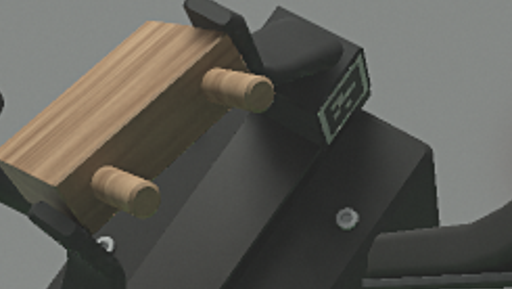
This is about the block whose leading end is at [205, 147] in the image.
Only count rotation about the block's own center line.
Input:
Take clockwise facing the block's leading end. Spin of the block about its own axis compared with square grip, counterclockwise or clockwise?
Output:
Clockwise

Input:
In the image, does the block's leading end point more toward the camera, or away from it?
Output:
Toward

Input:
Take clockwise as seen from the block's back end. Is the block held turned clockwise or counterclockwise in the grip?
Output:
Counterclockwise
